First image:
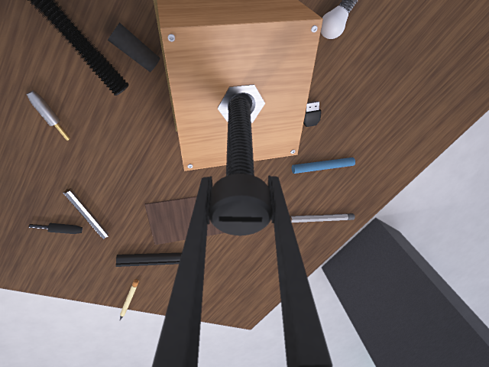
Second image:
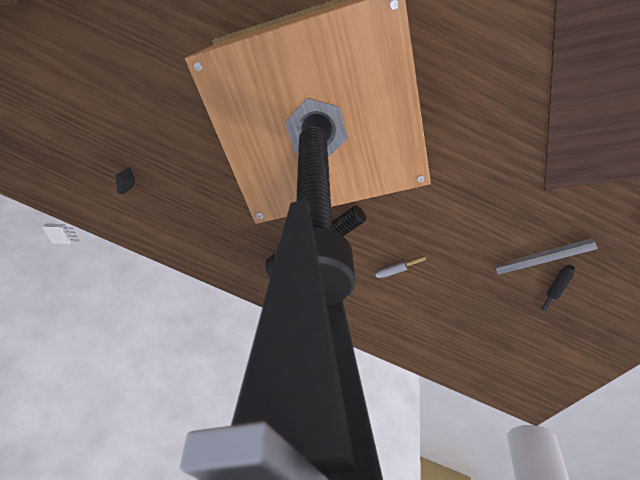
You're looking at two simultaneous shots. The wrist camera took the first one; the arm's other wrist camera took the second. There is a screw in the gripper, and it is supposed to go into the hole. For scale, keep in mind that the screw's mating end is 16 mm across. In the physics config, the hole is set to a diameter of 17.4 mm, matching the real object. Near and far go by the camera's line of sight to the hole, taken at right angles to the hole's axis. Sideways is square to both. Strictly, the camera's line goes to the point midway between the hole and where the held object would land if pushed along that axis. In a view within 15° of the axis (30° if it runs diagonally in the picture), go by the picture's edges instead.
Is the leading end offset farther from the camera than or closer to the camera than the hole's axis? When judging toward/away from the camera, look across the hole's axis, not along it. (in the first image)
closer
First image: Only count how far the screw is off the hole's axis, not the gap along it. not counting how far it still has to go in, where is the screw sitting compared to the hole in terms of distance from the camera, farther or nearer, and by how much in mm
nearer, 3.5 mm
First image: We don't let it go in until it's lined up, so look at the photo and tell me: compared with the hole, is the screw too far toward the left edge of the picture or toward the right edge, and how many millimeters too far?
Toward the left edge, 1.5 mm
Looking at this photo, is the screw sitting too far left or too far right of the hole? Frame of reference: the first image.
It's sitting too far left.
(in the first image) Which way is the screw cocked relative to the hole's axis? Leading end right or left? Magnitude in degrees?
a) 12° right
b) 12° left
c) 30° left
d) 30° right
a
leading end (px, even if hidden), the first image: (239, 105)
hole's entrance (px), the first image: (241, 105)
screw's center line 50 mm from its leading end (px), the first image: (239, 148)
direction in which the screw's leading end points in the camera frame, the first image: [-0.02, -0.71, 0.70]
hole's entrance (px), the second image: (316, 130)
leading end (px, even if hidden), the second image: (312, 138)
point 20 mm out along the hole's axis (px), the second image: (314, 142)
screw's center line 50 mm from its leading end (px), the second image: (313, 195)
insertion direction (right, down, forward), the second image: [0.05, -0.55, 0.84]
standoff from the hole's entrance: 0.36 cm
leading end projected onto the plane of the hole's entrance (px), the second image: (313, 136)
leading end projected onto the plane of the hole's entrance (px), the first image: (238, 103)
